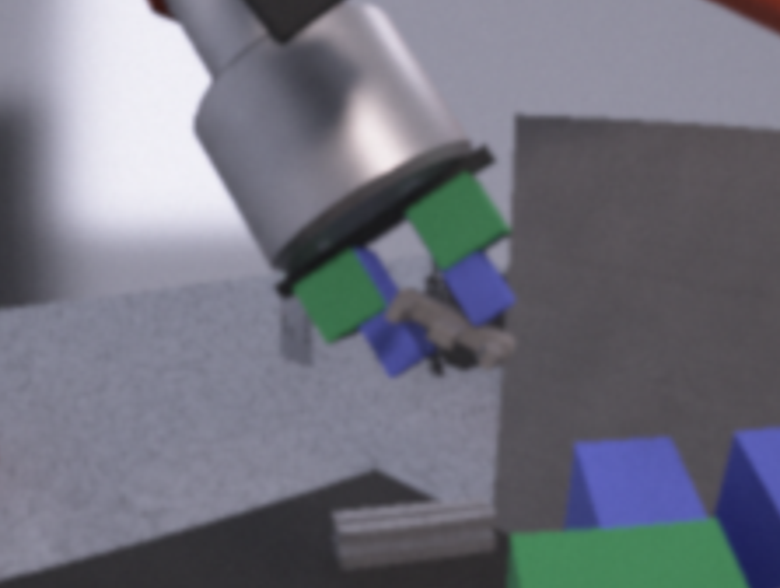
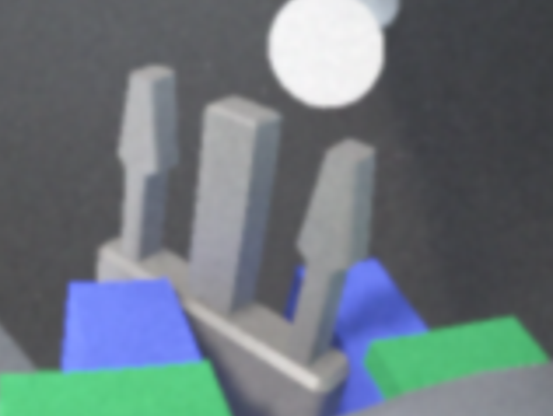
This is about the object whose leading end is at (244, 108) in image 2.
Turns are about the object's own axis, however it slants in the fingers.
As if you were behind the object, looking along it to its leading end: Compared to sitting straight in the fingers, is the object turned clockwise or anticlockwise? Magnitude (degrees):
clockwise, 31 degrees
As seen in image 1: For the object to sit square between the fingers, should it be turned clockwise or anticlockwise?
clockwise
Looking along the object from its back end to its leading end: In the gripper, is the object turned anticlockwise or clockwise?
clockwise
